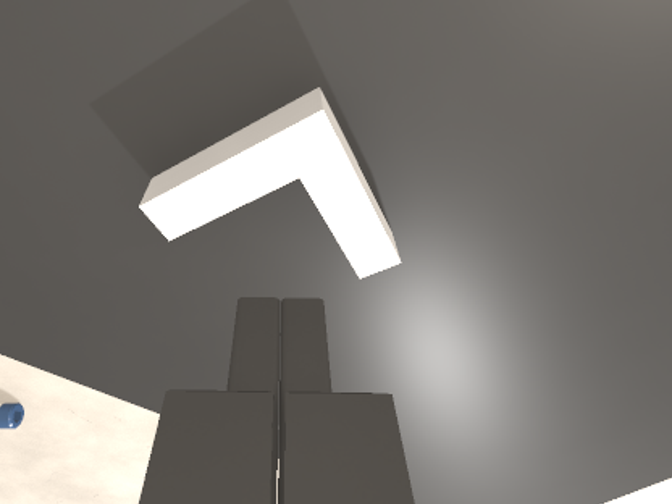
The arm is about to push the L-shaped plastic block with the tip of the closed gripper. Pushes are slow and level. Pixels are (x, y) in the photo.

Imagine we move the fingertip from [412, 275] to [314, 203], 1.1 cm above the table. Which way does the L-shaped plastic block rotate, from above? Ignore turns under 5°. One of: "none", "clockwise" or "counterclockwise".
none
